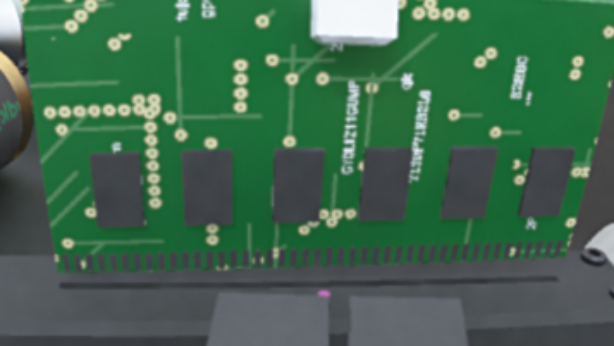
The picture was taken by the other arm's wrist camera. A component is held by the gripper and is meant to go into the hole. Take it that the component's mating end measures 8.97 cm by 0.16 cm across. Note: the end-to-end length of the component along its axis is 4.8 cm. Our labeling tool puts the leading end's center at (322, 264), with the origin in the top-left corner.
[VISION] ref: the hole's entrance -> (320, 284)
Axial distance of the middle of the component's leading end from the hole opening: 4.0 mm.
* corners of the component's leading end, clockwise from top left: (72, 267), (551, 253), (554, 258), (71, 273)
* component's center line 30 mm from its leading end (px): (334, 104)
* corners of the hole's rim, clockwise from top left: (70, 282), (547, 276), (551, 281), (69, 288)
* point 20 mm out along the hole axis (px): (329, 178)
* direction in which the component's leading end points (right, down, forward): [-0.02, 0.83, 0.56]
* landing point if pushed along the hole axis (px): (321, 284)
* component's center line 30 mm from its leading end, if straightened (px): (335, 95)
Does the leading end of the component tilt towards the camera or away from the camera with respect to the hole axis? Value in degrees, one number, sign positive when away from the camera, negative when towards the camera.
7
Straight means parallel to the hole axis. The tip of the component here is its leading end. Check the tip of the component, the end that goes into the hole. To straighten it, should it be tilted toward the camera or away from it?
Toward the camera
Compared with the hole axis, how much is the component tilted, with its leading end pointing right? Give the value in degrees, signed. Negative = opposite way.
0
